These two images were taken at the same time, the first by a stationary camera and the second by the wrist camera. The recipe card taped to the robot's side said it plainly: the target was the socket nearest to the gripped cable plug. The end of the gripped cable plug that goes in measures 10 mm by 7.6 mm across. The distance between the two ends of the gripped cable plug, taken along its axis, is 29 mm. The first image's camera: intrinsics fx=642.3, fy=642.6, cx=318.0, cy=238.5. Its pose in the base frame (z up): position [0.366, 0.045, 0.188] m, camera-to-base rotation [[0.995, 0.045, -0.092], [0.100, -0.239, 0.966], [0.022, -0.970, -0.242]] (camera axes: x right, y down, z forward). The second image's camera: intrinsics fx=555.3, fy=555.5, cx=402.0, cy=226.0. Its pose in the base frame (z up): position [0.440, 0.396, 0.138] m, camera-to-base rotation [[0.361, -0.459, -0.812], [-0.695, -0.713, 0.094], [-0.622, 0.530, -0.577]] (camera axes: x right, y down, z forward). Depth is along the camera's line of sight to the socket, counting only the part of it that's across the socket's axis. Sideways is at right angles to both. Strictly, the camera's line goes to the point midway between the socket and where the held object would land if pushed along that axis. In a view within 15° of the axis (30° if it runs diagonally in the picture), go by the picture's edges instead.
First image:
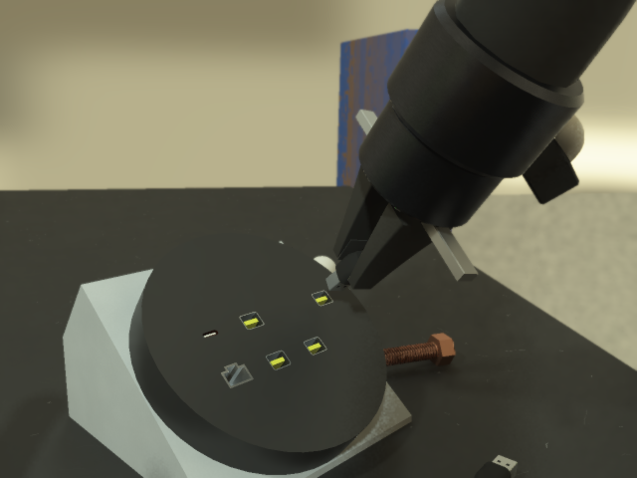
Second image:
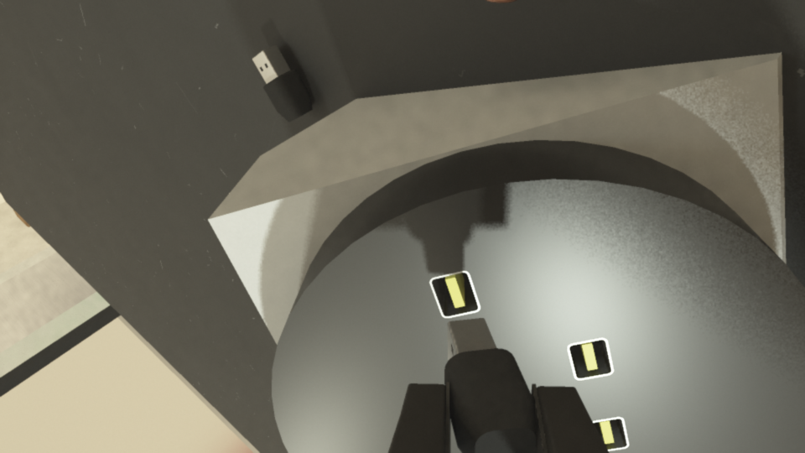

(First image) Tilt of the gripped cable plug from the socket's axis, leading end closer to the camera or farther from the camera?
Farther
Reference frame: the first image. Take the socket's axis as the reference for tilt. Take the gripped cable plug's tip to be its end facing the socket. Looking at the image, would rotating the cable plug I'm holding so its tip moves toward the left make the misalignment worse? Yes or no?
Yes
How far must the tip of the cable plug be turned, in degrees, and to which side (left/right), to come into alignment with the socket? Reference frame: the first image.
10 degrees, right
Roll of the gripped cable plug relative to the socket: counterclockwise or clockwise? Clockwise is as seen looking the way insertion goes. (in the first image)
Clockwise
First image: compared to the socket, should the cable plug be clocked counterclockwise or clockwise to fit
counterclockwise
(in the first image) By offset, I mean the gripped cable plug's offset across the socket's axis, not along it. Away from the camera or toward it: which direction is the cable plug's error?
Toward the camera.
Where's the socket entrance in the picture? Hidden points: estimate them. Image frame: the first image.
(322, 298)
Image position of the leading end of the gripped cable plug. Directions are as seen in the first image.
(334, 285)
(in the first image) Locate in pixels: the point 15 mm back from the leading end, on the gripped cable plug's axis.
(349, 271)
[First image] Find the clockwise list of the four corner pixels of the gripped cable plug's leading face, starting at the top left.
(325, 278), (339, 279), (343, 291), (328, 290)
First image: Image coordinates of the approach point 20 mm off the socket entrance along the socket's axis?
(338, 275)
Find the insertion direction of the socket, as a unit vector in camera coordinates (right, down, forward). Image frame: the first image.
[-0.44, 0.67, 0.59]
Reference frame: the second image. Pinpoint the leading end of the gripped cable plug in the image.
(465, 339)
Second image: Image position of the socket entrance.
(455, 295)
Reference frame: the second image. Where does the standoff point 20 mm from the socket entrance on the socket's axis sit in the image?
(455, 356)
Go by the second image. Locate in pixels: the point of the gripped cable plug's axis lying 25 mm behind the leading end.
(498, 434)
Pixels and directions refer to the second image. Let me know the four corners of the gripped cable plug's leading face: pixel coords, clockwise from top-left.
(446, 320), (484, 316), (484, 357), (447, 361)
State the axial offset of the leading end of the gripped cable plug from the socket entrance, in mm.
14 mm
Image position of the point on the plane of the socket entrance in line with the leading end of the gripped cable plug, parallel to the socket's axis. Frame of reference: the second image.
(464, 297)
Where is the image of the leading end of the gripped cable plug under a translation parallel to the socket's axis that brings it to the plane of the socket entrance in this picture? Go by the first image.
(322, 301)
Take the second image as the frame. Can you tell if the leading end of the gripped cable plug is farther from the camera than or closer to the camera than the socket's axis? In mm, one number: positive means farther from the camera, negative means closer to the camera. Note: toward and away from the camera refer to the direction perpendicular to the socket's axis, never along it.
+1
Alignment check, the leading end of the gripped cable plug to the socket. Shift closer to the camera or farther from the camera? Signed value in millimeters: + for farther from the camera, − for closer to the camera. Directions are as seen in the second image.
-1
